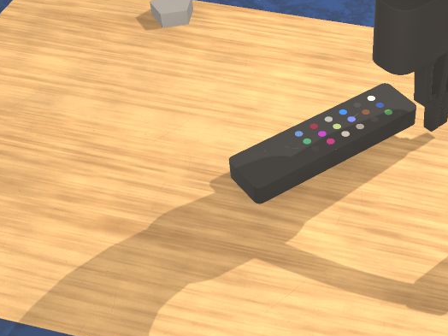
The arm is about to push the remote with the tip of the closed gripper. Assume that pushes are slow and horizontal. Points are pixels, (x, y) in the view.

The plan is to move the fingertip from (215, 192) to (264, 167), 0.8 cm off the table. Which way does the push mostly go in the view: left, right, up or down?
right

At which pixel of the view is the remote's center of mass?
(325, 140)

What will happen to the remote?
It slides along with almost no turn.
